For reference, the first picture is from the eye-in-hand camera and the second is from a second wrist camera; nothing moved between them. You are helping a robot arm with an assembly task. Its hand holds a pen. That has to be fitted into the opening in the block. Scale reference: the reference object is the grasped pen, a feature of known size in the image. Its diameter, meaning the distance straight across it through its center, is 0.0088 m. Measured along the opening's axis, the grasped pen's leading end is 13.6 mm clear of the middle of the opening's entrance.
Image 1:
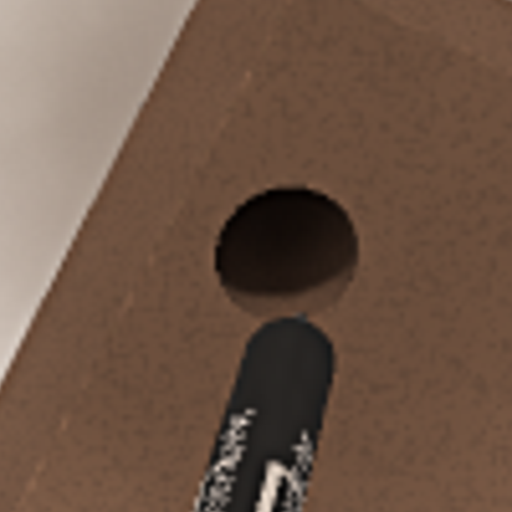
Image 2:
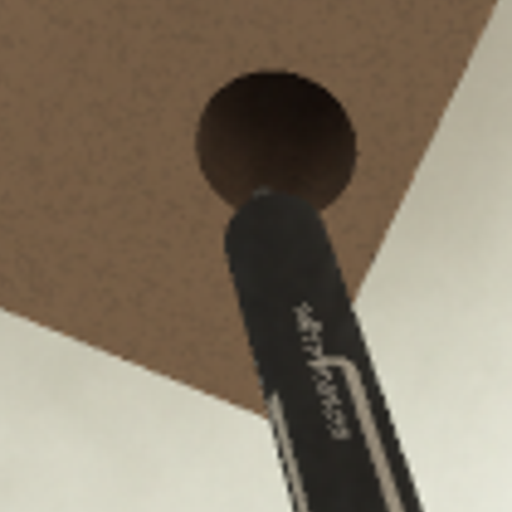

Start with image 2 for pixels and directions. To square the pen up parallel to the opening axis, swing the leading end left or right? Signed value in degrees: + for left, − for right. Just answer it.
-12
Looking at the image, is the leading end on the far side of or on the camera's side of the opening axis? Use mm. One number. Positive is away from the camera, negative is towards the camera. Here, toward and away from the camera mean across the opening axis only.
-1
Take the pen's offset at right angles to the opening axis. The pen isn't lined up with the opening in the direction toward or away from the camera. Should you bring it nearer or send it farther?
Farther
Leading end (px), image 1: [301, 317]
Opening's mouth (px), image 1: [287, 255]
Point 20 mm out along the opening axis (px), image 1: [309, 328]
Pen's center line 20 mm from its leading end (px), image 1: [280, 395]
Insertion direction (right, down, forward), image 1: [-0.03, -0.48, 0.88]
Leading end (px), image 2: [260, 189]
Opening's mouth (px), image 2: [276, 147]
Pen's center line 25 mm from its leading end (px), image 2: [296, 307]
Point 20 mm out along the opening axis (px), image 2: [254, 233]
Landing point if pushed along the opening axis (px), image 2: [274, 133]
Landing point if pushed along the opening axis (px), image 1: [287, 268]
